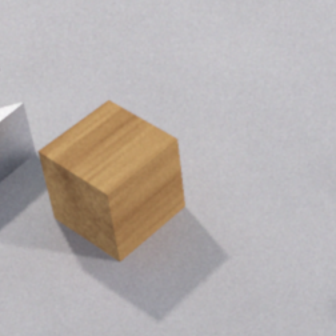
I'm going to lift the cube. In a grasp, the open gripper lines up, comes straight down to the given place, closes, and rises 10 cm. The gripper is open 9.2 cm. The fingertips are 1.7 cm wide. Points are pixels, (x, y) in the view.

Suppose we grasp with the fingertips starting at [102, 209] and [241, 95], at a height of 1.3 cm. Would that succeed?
No.
